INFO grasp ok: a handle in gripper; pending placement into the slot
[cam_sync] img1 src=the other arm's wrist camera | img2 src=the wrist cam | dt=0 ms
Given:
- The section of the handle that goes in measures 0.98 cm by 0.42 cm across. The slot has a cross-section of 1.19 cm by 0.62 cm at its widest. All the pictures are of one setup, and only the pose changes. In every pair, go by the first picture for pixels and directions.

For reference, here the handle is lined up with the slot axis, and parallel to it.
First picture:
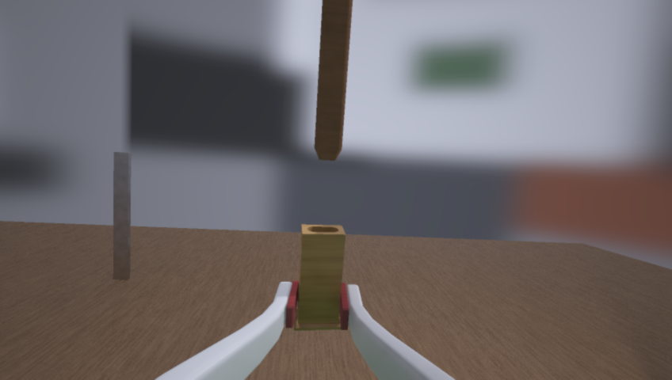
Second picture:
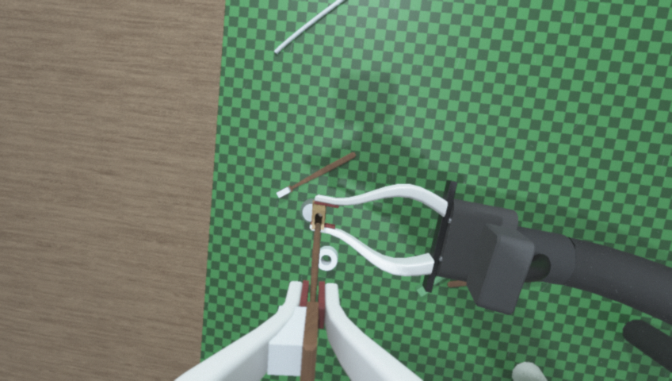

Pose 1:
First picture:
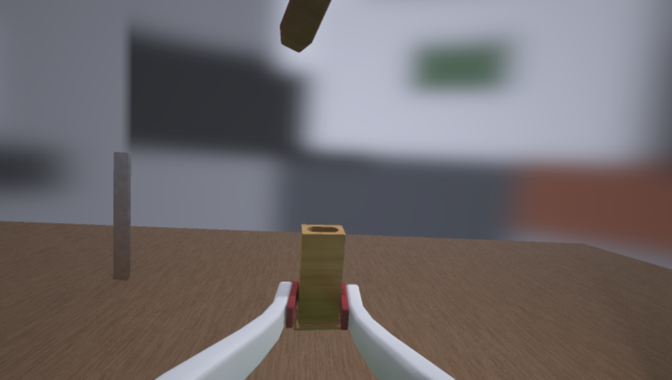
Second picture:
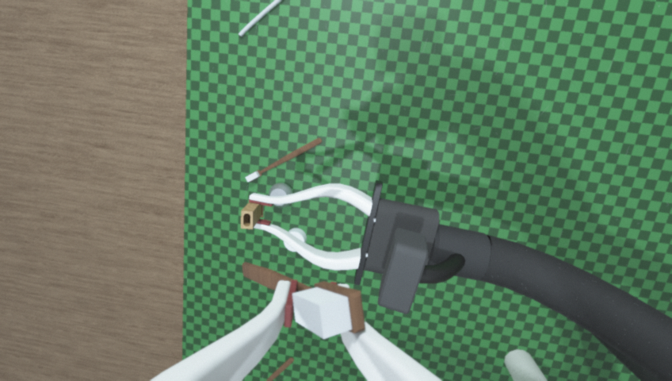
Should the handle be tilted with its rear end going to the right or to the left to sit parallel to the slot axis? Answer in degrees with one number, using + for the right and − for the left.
-23

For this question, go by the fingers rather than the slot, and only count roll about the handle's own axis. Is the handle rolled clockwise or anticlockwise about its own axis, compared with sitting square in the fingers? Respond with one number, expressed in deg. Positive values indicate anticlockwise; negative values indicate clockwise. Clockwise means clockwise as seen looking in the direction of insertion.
12
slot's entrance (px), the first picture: [323, 229]
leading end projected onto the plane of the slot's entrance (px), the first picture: [283, 242]

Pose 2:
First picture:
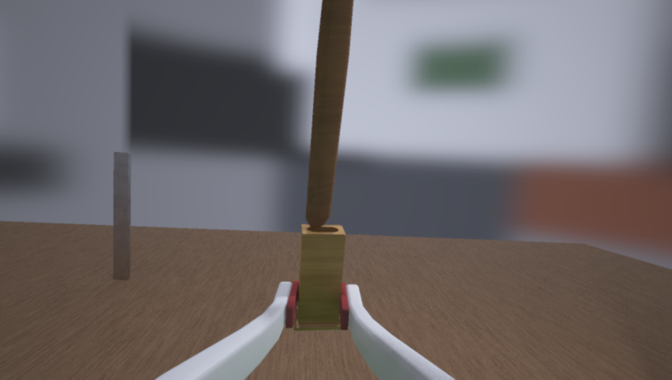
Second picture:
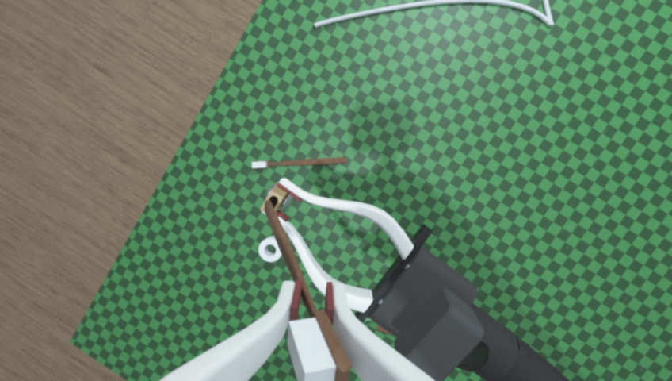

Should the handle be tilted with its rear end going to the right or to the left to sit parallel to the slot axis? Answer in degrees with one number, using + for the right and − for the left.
-2

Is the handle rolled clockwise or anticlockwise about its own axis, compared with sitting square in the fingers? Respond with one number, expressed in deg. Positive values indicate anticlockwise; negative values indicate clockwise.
-2
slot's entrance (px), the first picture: [323, 229]
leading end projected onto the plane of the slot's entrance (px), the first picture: [317, 227]

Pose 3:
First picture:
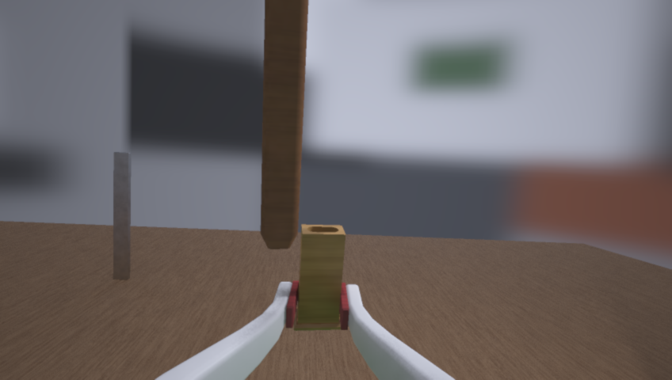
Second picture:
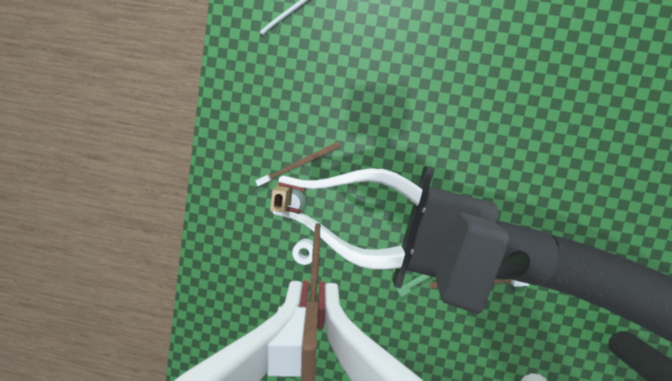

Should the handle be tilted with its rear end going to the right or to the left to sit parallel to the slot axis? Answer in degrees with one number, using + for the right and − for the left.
0

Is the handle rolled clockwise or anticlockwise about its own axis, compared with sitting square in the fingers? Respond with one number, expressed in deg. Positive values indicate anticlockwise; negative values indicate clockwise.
2
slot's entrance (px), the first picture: [323, 229]
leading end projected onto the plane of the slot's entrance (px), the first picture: [278, 267]

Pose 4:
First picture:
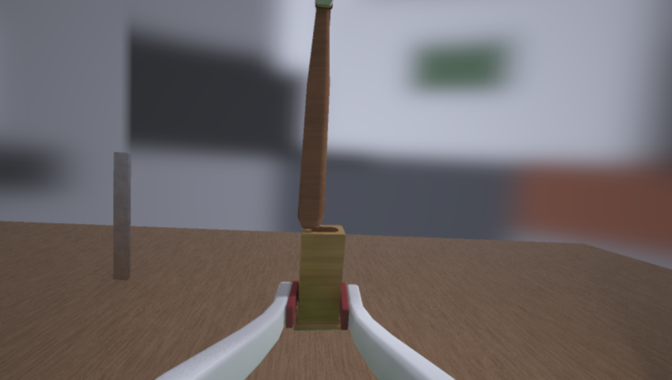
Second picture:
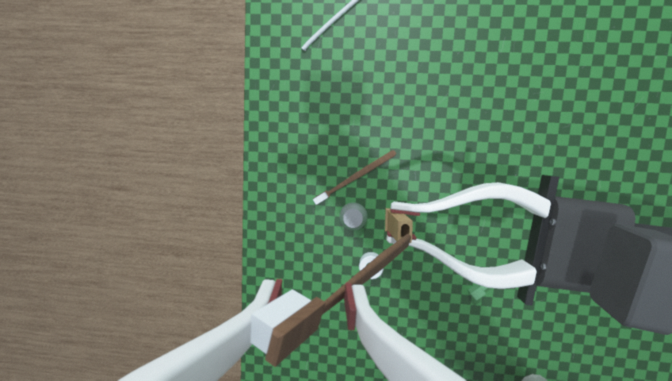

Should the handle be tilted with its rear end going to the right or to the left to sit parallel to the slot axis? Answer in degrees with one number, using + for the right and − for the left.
0

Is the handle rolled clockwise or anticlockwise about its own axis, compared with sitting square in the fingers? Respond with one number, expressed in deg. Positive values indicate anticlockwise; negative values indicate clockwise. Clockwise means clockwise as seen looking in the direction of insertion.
-12
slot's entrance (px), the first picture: [323, 229]
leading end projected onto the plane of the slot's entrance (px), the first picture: [309, 231]

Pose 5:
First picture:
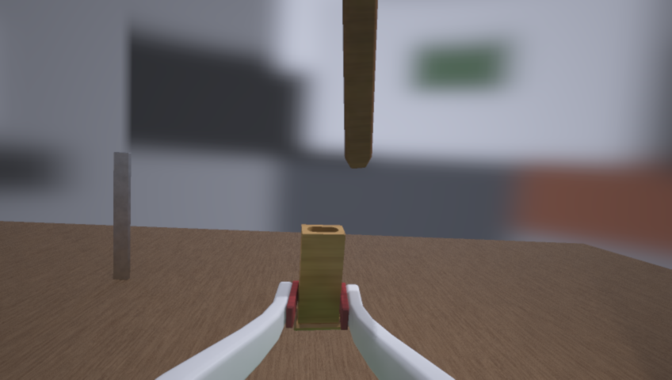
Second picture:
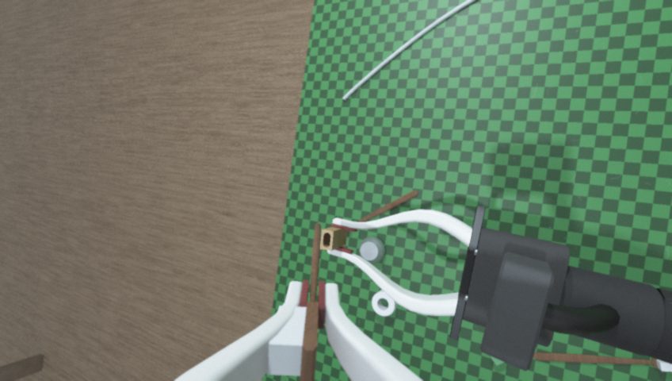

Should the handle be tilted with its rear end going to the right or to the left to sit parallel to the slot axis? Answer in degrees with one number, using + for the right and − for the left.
5

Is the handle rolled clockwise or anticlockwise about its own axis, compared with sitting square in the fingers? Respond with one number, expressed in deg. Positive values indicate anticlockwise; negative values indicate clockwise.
0
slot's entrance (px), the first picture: [323, 229]
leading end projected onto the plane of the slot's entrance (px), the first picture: [352, 230]
